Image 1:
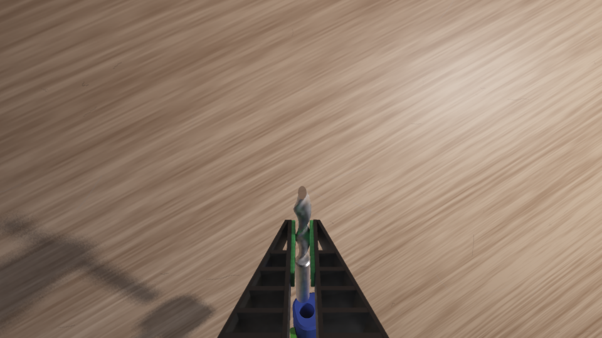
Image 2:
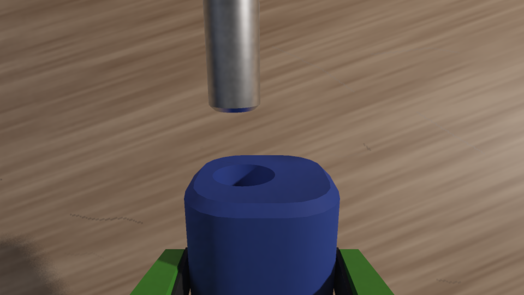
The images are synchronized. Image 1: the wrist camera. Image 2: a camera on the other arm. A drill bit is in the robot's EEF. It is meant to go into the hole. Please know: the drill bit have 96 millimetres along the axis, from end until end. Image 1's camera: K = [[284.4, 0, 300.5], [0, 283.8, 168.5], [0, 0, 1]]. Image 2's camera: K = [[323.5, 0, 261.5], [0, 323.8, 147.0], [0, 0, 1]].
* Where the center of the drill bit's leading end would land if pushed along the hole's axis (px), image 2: x=236, y=165
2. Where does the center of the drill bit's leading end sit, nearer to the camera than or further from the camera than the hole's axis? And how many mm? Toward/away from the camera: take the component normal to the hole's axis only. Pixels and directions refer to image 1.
Further, 4.0 mm
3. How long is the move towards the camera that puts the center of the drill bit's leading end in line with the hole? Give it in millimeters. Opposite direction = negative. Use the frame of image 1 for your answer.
4.0
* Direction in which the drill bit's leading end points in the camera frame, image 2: [0.01, 0.95, 0.30]
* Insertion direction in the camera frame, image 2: [0.00, 0.96, 0.27]
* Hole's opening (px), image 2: x=243, y=174
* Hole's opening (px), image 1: x=306, y=310
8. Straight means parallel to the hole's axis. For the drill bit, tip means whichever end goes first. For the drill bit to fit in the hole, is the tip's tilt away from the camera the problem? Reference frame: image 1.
Yes
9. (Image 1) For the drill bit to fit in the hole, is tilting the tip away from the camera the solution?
No
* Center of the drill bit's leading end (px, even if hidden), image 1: x=302, y=296
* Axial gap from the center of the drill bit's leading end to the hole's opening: 10.1 mm
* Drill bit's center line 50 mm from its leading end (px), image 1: x=302, y=252
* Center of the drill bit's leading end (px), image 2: x=234, y=108
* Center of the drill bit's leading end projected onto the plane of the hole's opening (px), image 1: x=302, y=304
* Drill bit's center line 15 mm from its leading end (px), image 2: x=231, y=13
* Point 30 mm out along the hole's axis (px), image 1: x=307, y=286
